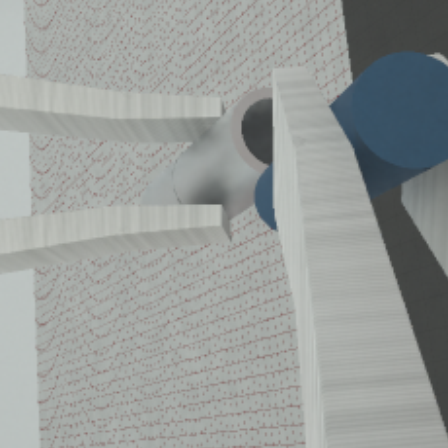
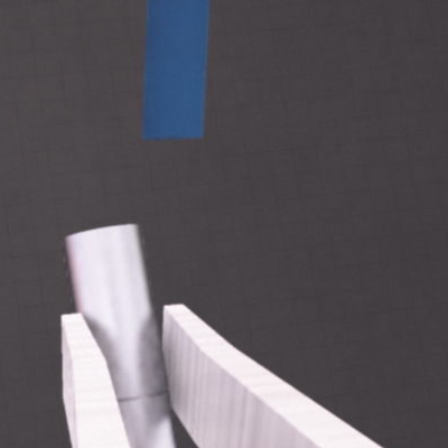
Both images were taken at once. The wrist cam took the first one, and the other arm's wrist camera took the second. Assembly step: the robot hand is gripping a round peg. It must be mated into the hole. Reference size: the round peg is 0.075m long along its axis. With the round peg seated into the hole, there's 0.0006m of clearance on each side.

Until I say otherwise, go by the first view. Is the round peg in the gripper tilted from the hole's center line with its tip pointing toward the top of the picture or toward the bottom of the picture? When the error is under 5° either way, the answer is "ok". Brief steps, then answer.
Tip at [291, 197]
50 mm back along its center line: [358, 148]
If it were straight, that would be at [442, 104]
The difference has a component of 45.9 px toward the bottom of the picture
At about 7.42 px/mm, that's 45.9 / 7.42 = 6.2 mm
Its rear end leans asin(6.2 / 50) = 7° that way, so its tip points toward the top of the picture
=> Up
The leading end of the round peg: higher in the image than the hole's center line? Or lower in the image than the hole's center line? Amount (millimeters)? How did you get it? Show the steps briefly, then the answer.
Tip at [291, 197], hole at [275, 132]
Gap along the axis ≈ 18.0 mm
Pushed straight in, it lands at [253, 221]
Its miss has a component of 90.9 px toward the bottom of the picture
Scale that way ≈ 5.15 px/mm
Offset = 90.9 / 5.15 = 17.7 mm
=> Lower, 17.7 mm
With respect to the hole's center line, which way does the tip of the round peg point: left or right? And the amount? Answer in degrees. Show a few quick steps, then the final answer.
Tip at [291, 197]
50 mm back along its center line: [358, 148]
If it were straight, that would be at [442, 104]
The difference has a component of 82.8 px left
At about 7.13 px/mm, that's 82.8 / 7.13 = 11.6 mm
Its rear end leans asin(11.6 / 50) = 13° that way, so its tip points right
=> Right, 13°
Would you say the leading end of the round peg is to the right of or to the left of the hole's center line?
Left
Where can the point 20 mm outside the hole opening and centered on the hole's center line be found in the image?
[319, 98]
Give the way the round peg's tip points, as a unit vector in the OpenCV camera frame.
[0.03, 0.25, 0.97]
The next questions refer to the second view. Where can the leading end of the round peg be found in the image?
[172, 138]
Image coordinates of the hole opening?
[100, 233]
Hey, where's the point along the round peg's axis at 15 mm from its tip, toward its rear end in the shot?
[175, 67]
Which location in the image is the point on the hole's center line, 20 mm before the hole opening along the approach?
[86, 147]
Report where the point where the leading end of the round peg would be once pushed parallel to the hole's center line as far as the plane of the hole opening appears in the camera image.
[185, 217]
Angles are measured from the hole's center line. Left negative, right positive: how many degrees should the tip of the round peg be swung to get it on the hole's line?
11°
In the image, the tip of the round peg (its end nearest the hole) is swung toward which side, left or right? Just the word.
left
